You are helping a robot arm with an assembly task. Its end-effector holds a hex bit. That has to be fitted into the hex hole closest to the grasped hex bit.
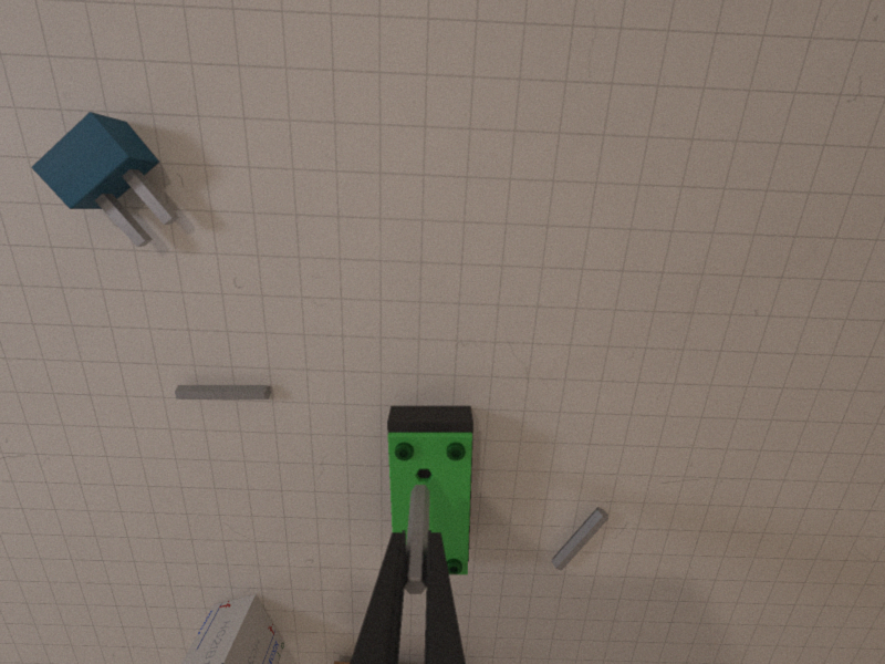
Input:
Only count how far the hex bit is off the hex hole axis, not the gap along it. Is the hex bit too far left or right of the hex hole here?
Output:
left
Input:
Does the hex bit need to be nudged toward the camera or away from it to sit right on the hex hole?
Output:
Away from it
